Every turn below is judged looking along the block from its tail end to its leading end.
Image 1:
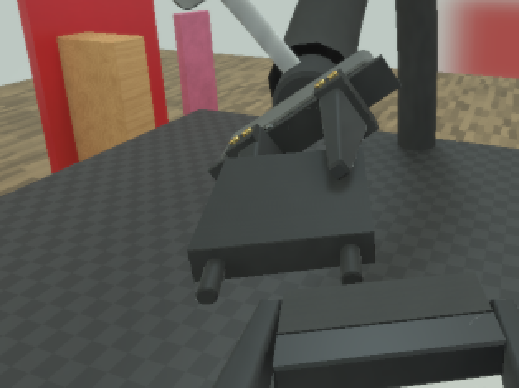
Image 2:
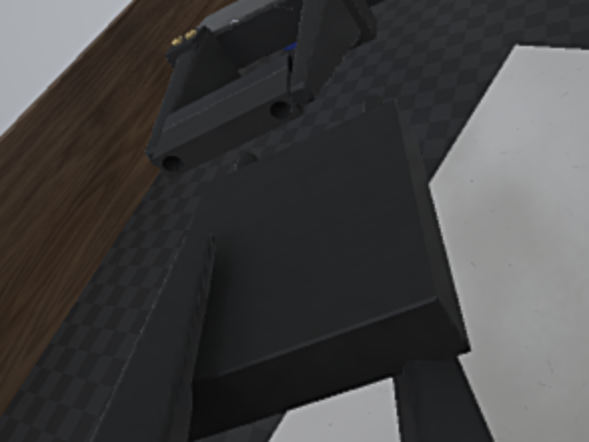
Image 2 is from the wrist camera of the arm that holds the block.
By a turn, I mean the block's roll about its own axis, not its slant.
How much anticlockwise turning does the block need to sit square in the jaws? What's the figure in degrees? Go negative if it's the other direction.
-30
